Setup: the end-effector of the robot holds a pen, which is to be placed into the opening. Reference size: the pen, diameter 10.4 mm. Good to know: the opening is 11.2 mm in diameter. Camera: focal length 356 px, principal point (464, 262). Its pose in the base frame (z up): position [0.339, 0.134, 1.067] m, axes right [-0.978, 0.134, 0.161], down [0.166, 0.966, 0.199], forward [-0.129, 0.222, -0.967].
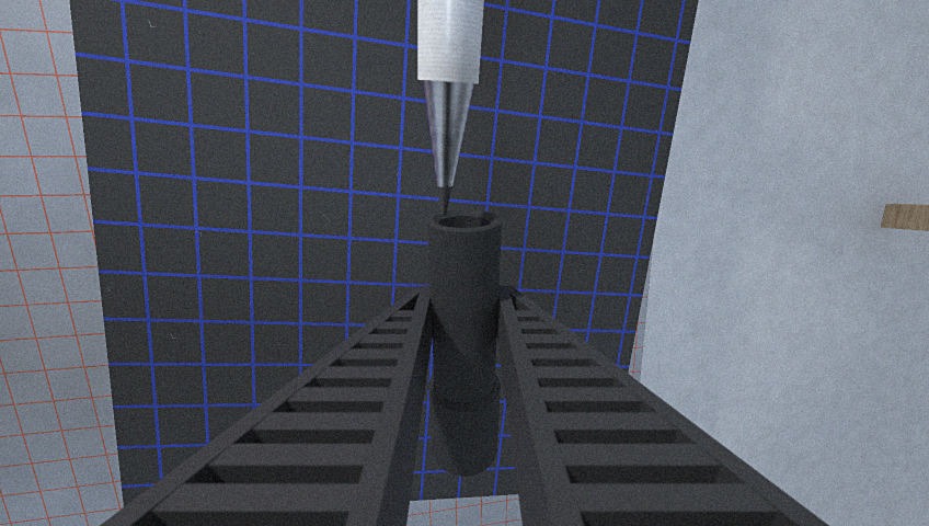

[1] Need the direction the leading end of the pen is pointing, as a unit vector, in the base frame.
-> [0.15, 0.95, -0.26]

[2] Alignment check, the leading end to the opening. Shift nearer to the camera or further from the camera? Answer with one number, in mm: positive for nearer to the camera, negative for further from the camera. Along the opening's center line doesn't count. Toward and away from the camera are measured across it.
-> -2.8

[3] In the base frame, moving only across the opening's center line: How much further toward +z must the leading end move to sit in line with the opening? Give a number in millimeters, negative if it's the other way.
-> -2.1

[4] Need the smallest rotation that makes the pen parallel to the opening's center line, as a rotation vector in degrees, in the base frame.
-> [3, 0, 3]

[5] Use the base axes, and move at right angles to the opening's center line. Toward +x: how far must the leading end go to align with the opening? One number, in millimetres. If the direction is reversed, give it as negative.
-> -4.7

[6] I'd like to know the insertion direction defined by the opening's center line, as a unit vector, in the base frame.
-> [0.10, 0.97, -0.20]

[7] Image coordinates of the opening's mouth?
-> (464, 218)

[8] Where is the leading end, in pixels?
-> (443, 214)

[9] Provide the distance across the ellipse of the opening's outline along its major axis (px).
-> 52

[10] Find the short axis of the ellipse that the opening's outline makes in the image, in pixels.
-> 15

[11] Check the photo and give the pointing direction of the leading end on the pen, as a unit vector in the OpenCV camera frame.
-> [-0.06, 0.90, 0.44]

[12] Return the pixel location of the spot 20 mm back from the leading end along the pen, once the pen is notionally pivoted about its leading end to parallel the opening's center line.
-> (441, 107)

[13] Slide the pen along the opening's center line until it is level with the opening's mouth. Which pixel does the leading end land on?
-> (443, 222)

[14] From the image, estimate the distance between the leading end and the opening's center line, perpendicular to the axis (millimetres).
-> 5.1
